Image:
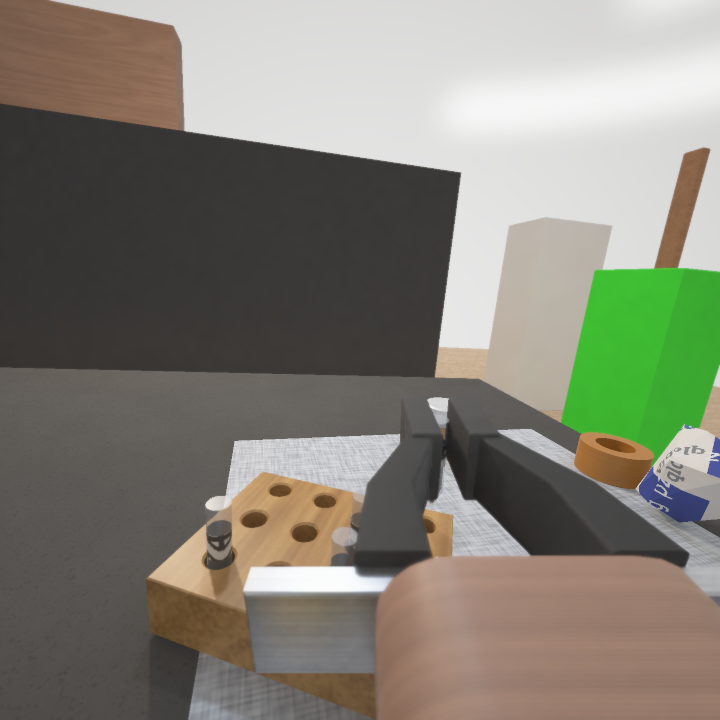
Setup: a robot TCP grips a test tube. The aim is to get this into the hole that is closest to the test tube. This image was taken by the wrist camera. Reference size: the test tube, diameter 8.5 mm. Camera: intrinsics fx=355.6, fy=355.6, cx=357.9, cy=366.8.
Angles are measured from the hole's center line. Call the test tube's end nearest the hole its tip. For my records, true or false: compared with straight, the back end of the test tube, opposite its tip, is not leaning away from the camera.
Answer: True

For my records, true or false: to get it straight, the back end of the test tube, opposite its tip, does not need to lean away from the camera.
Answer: False

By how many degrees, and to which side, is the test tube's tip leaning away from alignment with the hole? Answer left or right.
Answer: 3 degrees, right

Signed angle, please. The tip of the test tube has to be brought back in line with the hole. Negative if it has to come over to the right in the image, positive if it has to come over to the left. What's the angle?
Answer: 3°

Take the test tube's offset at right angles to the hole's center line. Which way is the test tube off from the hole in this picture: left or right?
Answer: right

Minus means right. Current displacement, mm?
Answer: -1.8 mm

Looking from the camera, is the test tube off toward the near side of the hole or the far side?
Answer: Far side
